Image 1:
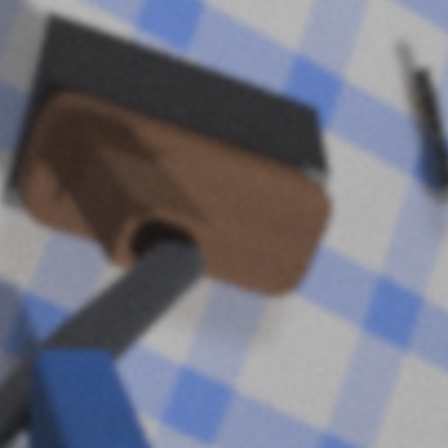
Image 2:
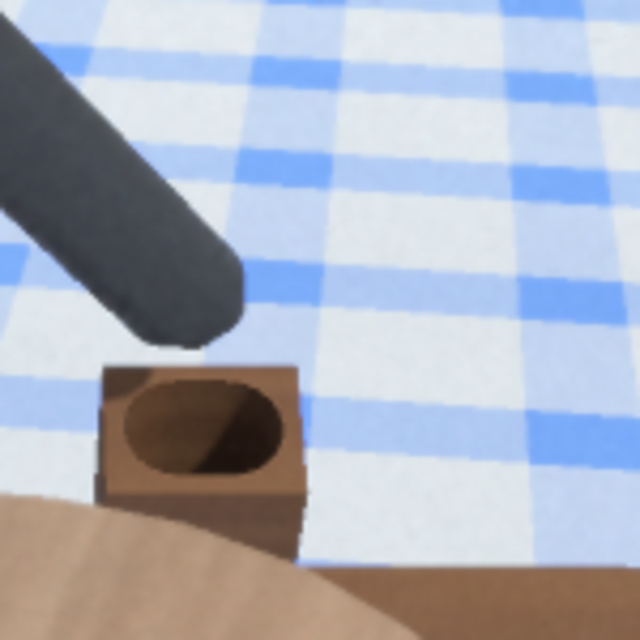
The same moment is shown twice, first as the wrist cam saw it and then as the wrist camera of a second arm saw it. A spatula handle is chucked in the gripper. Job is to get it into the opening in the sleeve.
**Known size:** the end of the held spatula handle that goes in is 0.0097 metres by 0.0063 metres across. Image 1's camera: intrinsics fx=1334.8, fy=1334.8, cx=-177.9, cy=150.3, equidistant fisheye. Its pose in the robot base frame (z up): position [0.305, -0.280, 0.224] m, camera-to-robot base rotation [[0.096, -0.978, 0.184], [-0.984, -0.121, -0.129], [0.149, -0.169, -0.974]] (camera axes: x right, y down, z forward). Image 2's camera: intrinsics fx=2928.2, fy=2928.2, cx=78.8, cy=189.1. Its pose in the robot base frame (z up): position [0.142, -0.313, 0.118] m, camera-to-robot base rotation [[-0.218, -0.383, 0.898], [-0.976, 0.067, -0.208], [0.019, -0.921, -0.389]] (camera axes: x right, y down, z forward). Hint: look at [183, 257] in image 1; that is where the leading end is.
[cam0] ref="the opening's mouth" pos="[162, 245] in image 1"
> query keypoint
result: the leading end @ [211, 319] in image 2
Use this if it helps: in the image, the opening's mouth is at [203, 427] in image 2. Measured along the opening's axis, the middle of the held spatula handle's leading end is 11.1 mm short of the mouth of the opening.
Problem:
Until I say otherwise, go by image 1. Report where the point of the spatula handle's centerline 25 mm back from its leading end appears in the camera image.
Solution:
[137, 299]
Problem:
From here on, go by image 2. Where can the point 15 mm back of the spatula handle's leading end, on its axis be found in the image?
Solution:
[115, 225]
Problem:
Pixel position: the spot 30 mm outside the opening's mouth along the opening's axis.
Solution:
[231, 175]
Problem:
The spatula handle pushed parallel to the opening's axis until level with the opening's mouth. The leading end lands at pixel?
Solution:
[201, 407]
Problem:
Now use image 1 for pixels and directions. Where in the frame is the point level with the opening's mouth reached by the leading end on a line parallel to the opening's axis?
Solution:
[166, 235]
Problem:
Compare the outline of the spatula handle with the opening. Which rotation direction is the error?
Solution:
Counterclockwise
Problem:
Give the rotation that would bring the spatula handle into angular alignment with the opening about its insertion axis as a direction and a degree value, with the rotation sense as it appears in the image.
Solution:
clockwise 18 deg
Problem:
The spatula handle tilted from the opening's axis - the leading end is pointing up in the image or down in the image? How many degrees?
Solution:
Down, 4°
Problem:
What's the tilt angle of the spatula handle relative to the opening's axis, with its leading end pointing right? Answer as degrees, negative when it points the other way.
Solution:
31
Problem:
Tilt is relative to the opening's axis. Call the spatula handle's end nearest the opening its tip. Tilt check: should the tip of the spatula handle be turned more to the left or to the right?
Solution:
left
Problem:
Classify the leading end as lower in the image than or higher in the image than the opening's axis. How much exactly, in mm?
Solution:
Higher, 1.9 mm
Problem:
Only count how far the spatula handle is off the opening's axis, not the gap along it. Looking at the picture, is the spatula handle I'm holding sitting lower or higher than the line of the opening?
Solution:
higher
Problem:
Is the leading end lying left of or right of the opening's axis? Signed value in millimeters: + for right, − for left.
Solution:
0.6
